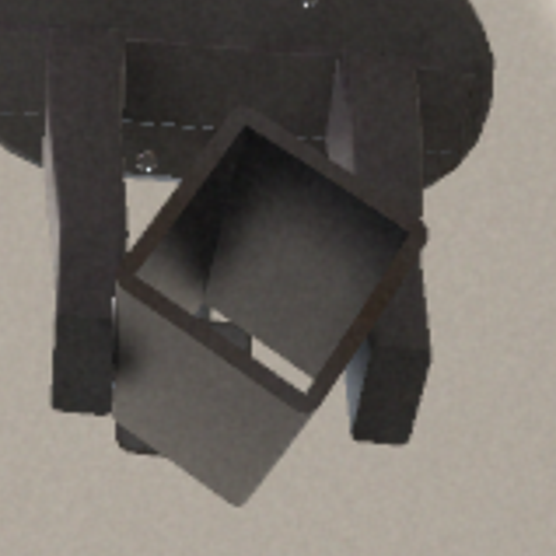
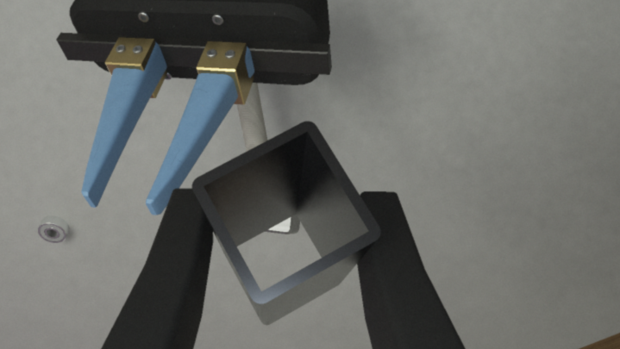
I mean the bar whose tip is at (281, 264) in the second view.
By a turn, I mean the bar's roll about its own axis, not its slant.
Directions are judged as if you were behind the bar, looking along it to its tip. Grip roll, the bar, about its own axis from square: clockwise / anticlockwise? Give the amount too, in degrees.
30 degrees anticlockwise

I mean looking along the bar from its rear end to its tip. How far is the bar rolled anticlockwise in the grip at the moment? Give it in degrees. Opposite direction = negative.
+30

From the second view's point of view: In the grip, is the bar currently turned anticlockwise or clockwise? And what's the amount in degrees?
30 degrees anticlockwise

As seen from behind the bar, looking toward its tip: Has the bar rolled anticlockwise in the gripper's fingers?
Yes
